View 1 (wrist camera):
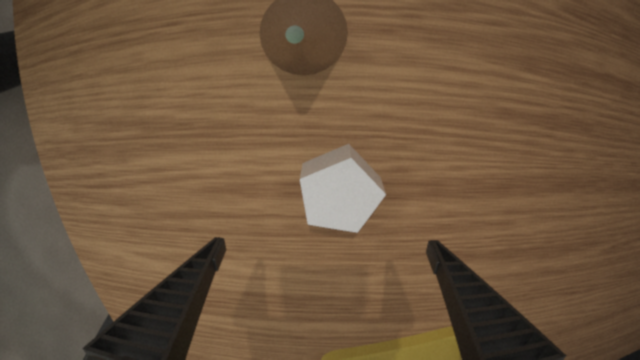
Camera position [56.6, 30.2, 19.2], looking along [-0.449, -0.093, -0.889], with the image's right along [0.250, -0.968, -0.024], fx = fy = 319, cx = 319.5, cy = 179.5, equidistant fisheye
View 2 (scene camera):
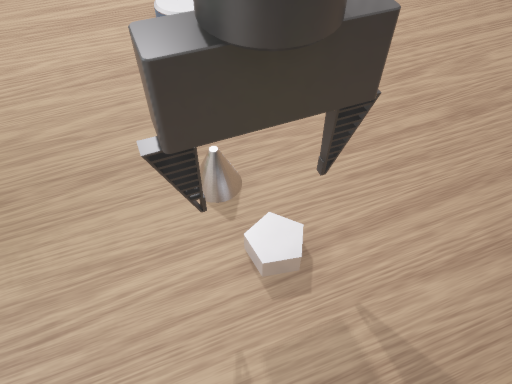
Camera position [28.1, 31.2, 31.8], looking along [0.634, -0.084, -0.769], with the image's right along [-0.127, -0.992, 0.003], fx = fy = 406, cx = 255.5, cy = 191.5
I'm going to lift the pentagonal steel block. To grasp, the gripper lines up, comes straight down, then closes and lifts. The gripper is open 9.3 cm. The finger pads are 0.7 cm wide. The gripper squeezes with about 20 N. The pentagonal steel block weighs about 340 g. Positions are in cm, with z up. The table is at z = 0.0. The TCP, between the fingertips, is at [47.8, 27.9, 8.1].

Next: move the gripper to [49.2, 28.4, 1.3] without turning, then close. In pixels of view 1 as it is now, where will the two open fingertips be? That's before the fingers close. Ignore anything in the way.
[250, 155] and [400, 157]

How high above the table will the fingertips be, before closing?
1.3 cm

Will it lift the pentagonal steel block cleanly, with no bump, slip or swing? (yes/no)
no

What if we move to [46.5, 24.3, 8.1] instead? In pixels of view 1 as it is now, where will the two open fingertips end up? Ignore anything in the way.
[295, 279] and [474, 275]

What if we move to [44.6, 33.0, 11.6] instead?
[107, 307] and [298, 333]
